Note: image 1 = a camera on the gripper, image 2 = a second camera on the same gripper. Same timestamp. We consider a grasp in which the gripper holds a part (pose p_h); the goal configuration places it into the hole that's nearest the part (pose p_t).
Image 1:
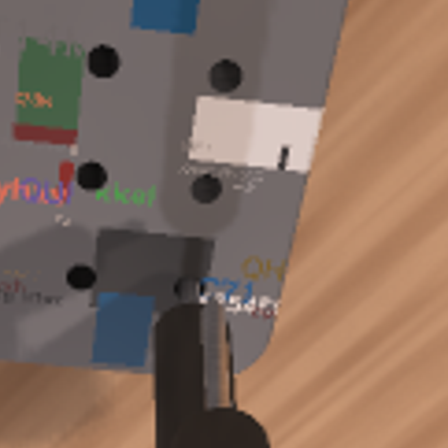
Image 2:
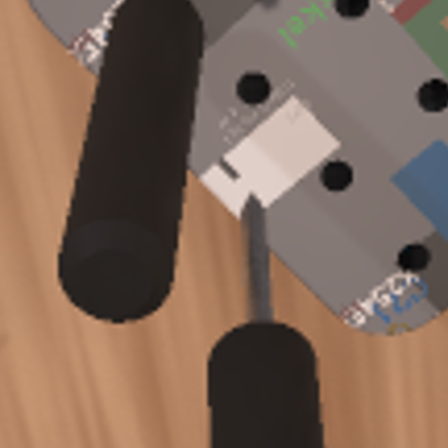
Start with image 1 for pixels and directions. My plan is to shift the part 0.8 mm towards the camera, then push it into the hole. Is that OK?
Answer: No. That move goes the wrong way. Tilt the part's tail end 4.4° away from the camera, pivoting on its tip. Move the part 0.8 mm away from the camera. Then slide it straight in.
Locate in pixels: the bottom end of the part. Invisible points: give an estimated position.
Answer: (212, 295)
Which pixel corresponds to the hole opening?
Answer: (206, 189)
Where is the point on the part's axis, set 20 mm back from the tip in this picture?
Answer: (216, 381)
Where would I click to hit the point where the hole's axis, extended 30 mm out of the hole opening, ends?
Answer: (215, 317)
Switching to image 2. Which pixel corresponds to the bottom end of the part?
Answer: (252, 193)
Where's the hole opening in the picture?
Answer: (253, 88)
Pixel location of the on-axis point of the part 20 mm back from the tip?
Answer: (257, 291)
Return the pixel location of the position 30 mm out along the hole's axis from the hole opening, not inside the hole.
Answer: (244, 207)
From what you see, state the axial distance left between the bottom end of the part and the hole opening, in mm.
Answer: 26.3
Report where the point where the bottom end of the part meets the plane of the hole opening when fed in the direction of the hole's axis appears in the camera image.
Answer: (259, 90)
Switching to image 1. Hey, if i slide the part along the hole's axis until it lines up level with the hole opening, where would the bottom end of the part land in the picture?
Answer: (204, 184)
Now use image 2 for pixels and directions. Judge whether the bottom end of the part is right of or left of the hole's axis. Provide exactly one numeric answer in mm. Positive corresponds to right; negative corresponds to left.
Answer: 0.8
